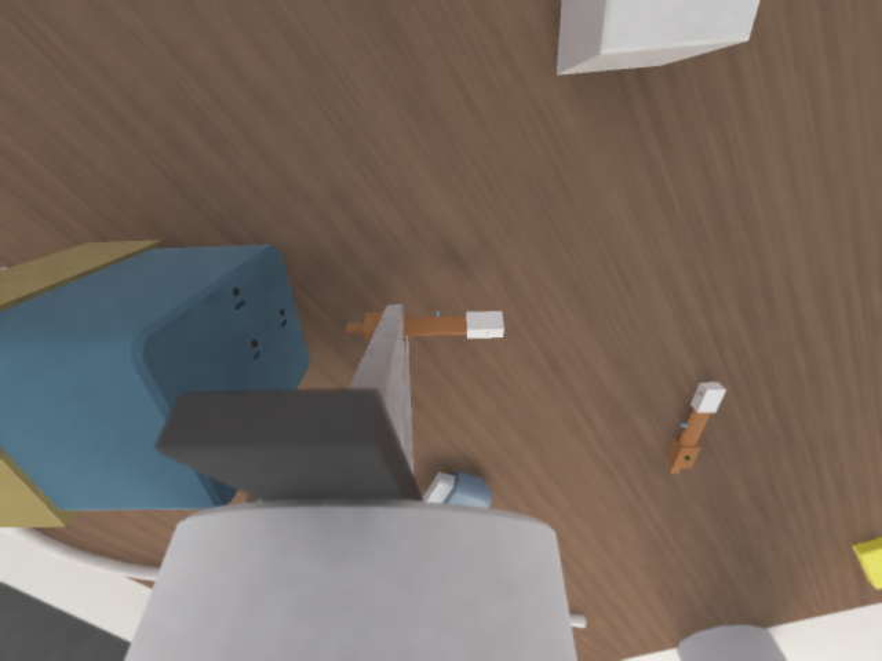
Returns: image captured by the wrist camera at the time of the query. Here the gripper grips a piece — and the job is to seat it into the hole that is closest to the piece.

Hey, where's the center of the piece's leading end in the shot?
(347, 328)

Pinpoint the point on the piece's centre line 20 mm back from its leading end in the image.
(413, 326)

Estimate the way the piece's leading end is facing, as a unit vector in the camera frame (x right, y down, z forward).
[-1.00, 0.03, 0.04]

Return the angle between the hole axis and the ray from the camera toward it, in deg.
64

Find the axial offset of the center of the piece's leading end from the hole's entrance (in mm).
18.8

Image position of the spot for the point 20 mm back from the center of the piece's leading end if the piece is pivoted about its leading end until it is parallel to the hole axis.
(413, 326)

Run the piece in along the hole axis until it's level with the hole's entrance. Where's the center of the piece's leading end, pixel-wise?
(285, 330)

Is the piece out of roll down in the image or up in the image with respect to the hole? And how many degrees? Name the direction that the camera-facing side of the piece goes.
Hard to tell from this view: somewhere between 16 deg down and 66 deg down. A closer look or another angle would help.

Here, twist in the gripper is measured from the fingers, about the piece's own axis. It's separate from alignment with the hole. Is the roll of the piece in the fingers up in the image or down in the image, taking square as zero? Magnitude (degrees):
Hard to tell from this view: probably between 38 deg up and 12 deg down. A closer look or another angle would help.

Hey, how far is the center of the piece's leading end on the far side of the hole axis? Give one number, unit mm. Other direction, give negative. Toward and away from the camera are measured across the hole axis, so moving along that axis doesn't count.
0.0

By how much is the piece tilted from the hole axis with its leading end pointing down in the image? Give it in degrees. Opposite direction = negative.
0

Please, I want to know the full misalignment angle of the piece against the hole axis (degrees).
0

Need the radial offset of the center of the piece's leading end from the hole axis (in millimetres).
2.1
